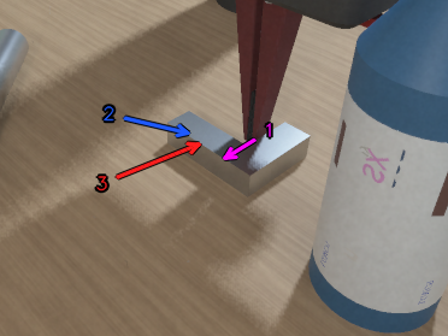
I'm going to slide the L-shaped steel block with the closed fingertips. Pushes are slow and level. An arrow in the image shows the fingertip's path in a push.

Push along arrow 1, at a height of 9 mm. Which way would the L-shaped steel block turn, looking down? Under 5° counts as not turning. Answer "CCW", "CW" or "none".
none
